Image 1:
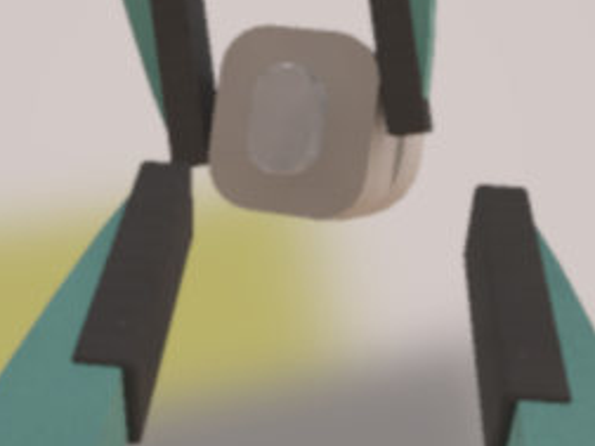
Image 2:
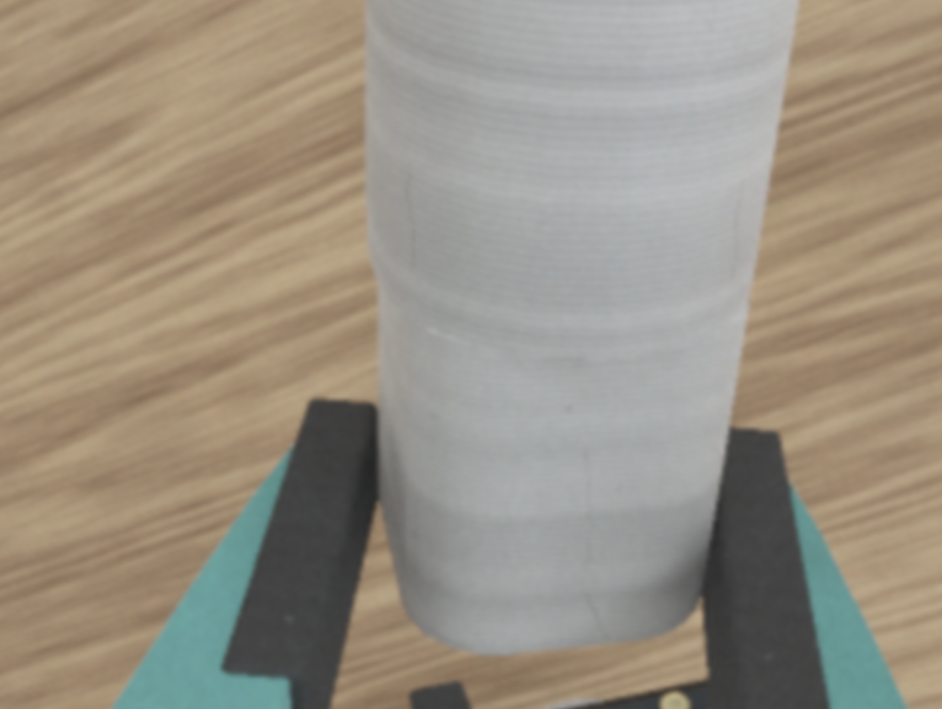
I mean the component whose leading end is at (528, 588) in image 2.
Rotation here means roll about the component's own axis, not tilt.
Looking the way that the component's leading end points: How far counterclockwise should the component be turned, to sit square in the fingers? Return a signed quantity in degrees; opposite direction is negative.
-15
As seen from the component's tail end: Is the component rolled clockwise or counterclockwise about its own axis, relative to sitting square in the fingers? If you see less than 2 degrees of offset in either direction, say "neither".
Counterclockwise
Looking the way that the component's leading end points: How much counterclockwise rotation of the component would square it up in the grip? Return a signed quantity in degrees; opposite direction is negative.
-15
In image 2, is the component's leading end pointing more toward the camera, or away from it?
Away
